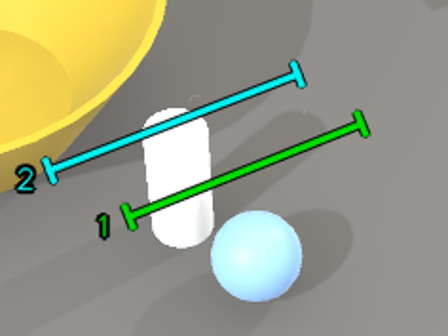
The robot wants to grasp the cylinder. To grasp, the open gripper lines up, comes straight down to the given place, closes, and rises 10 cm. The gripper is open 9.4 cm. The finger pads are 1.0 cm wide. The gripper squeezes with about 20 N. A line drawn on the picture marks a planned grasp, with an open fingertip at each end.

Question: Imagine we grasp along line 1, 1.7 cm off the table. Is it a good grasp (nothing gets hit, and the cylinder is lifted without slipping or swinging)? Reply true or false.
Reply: true
